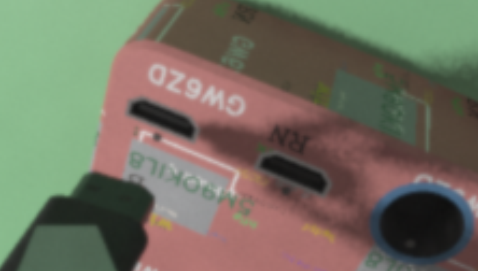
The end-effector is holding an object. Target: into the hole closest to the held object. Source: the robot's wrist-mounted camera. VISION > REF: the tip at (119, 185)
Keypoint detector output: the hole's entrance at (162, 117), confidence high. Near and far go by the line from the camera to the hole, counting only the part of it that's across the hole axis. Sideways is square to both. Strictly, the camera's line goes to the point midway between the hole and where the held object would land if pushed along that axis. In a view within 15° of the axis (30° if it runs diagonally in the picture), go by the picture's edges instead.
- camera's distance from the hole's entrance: 13.6 cm
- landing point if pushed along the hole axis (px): (163, 117)
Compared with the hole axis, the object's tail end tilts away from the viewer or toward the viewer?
away
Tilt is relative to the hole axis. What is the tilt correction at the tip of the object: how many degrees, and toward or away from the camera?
5° away from the camera
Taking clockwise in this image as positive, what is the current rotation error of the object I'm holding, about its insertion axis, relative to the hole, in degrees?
-10°
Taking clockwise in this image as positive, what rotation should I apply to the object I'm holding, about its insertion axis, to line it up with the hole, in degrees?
+10°
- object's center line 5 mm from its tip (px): (107, 204)
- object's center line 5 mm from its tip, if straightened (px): (108, 203)
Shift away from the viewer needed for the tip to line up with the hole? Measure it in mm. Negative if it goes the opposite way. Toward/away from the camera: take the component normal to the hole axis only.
0.1
